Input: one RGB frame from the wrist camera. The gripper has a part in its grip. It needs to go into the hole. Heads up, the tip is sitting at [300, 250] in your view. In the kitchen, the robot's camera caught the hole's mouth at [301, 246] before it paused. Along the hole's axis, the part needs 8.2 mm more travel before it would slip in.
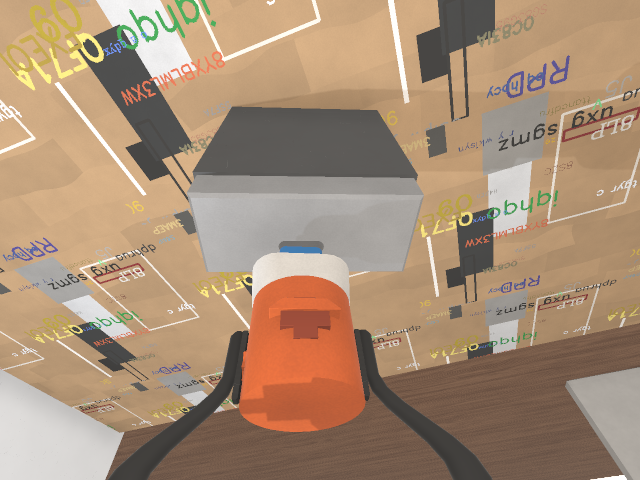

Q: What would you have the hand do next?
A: Twist the part 3 degrees anticlockwise, as seen from its rear end. Shift the part 4 mm away from the viewer. Then push it straight in.

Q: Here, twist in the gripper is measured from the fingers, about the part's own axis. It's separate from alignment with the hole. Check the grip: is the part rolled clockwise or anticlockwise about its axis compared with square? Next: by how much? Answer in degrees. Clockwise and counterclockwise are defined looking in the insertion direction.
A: 3 degrees clockwise
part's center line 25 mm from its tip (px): [301, 286]
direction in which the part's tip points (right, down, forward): [-0.06, -0.62, 0.79]
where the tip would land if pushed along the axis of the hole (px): [301, 240]
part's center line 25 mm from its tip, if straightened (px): [300, 286]
